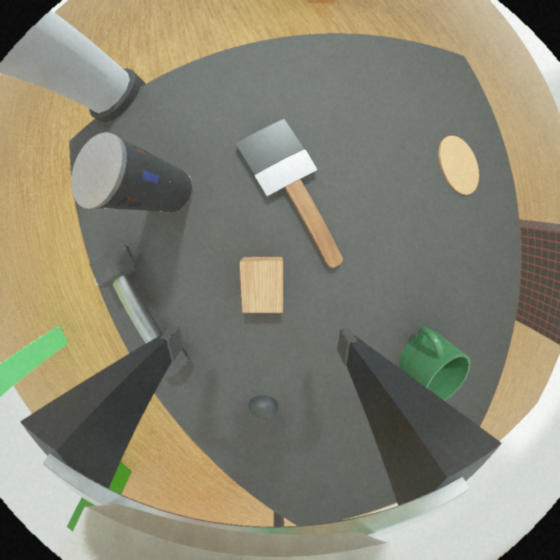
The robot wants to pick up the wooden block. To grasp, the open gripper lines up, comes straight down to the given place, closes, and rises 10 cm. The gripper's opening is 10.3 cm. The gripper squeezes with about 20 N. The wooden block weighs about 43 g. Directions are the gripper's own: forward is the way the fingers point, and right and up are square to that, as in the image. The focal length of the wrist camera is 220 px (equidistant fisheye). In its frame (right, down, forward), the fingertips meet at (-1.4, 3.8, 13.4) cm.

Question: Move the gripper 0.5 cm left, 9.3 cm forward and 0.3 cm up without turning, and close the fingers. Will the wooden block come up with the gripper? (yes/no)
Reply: no

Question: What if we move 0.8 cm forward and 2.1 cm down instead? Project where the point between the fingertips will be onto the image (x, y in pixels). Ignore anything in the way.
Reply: (259, 361)

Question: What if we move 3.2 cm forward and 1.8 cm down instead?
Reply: (261, 341)

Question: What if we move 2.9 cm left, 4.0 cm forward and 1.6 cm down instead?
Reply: (226, 332)

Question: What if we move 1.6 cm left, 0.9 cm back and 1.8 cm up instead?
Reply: (227, 321)
